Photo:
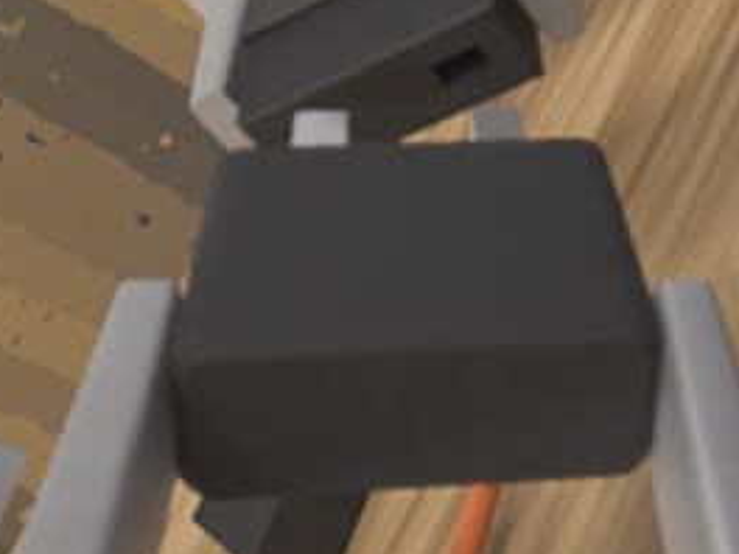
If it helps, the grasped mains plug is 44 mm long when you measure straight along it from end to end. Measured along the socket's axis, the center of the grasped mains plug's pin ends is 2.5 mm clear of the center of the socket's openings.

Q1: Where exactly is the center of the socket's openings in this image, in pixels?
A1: (389, 102)

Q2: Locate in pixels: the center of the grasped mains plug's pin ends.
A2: (408, 120)

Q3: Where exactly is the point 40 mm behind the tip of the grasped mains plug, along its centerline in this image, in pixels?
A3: (419, 381)

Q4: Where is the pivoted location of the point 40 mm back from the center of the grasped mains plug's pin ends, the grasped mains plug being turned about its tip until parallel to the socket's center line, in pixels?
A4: (405, 435)

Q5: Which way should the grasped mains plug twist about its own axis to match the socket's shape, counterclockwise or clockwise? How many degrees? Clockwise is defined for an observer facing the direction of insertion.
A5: Counterclockwise, 32 deg

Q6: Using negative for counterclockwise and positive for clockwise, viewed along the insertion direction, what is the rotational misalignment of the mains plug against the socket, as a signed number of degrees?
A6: +32°

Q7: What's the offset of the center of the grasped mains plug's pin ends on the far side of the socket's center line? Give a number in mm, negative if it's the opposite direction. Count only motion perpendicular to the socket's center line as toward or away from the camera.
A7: 0.8

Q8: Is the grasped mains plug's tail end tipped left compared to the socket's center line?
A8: No

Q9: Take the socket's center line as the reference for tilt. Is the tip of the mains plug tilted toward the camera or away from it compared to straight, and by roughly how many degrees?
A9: Away from the camera, 10°

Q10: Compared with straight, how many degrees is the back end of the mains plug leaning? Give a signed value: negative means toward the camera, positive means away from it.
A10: -10°

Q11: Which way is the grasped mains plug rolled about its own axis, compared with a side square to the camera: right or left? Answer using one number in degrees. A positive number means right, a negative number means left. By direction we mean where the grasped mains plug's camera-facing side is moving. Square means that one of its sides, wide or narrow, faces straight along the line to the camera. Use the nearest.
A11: 2
